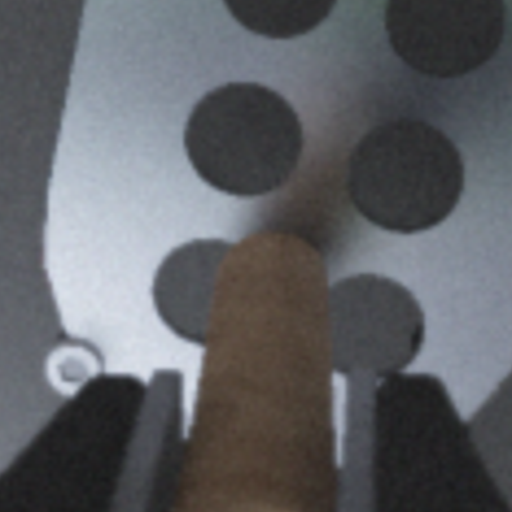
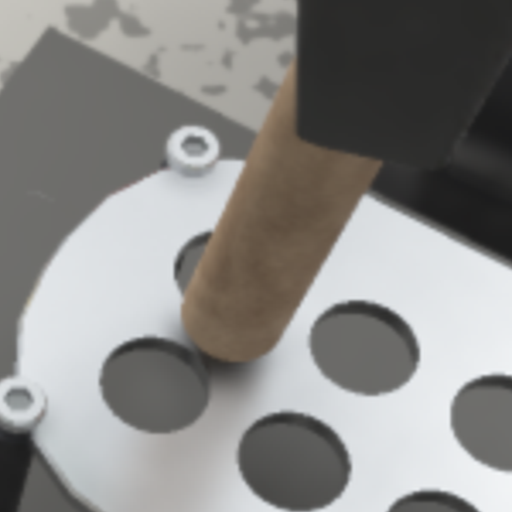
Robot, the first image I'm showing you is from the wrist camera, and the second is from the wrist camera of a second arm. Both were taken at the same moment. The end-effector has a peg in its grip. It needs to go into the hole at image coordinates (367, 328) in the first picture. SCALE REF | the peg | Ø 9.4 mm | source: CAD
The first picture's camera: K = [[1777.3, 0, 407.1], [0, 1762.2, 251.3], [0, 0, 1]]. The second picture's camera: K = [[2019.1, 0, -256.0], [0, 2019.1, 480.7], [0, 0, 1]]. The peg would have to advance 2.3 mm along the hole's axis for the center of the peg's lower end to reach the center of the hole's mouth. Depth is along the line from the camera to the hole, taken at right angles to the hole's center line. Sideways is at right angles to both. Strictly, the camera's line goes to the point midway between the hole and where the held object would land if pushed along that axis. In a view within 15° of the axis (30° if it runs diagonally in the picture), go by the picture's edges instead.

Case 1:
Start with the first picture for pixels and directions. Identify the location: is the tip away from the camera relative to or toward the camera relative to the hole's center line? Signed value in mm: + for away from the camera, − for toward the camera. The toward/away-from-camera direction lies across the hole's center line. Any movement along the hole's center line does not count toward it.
-3.6
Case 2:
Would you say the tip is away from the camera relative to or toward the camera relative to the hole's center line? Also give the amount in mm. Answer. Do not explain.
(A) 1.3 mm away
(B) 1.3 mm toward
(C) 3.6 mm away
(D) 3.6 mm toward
D
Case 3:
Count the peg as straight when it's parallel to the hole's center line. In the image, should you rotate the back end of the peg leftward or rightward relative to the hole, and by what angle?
Leftward, 2°
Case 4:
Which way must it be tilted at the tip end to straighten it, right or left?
right
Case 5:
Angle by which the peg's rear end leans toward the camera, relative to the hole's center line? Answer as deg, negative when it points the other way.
+3
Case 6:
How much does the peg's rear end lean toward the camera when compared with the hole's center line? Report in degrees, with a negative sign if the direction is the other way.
+3
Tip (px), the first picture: (272, 285)
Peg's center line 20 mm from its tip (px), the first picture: (267, 356)
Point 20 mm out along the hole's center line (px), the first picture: (364, 413)
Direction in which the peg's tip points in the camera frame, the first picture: [-0.06, -0.24, 0.97]
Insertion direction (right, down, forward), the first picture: [-0.01, -0.28, 0.96]
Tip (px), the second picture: (233, 314)
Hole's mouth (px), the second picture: (155, 384)
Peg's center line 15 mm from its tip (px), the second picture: (276, 231)
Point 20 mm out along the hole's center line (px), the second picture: (199, 264)
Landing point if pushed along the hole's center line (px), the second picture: (227, 327)
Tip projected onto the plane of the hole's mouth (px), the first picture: (273, 277)
